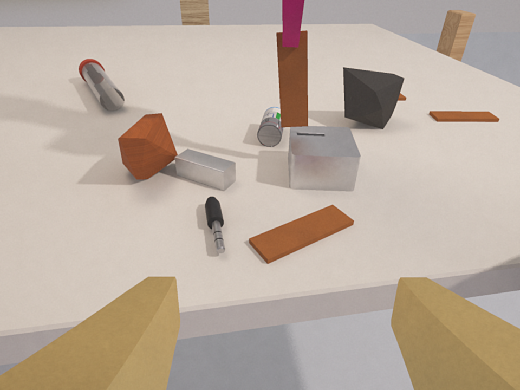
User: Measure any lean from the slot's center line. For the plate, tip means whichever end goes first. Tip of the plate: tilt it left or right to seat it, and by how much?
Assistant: Left by 6°

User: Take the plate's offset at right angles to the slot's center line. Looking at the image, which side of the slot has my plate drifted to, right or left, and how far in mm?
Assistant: Left, 15 mm

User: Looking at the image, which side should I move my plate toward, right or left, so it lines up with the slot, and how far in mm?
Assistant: Right, 15 mm

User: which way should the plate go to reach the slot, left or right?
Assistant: right
